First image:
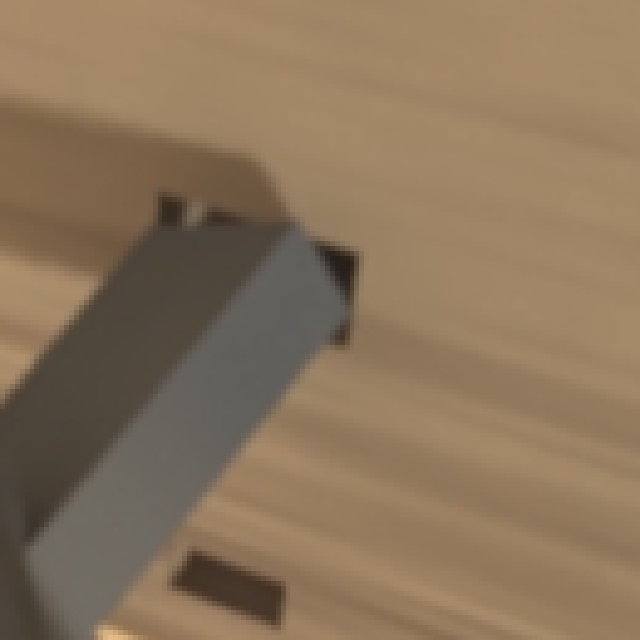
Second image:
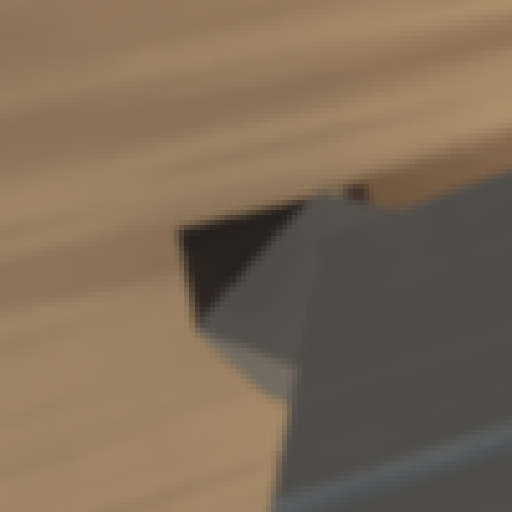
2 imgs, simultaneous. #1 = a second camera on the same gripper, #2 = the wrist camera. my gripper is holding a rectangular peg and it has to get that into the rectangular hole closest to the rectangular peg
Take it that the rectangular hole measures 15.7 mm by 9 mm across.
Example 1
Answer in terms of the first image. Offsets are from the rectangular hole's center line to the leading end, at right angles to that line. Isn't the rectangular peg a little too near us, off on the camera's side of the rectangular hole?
Yes
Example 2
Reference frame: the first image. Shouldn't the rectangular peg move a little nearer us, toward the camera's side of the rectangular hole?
No
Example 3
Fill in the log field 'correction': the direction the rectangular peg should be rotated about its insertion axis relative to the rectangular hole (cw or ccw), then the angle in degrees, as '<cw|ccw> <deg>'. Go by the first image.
cw 31
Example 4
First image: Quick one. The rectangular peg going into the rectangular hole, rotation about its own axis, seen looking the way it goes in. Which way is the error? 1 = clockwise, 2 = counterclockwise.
2
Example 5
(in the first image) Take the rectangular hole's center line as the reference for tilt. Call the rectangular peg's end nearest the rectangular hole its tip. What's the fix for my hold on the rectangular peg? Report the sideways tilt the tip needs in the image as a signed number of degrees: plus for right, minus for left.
-4°
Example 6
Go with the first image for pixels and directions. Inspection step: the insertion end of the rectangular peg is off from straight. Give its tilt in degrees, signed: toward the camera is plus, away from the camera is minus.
12°
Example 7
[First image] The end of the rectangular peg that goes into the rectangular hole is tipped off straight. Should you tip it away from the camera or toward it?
away
